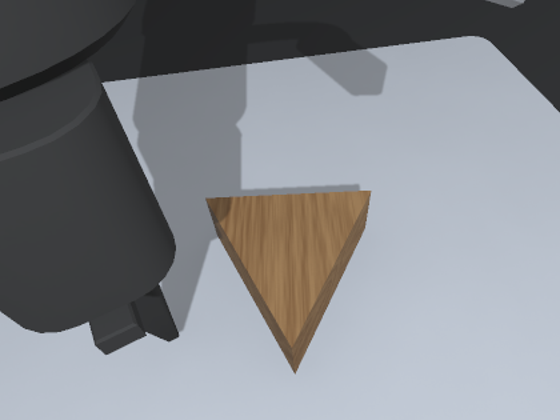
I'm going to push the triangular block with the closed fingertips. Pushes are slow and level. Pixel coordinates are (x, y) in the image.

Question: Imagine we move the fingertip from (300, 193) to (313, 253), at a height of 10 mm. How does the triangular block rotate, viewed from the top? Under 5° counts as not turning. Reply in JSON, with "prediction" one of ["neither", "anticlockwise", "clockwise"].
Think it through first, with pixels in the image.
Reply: In the image, it goes mostly down.
The center of mass is at (290, 255). Projected to the push's height, it's at (291, 259).
The push's line passes right of the center of mass.
Pushing down, right of the center of mass, turns it clockwise.
Answer: {"prediction": "clockwise"}
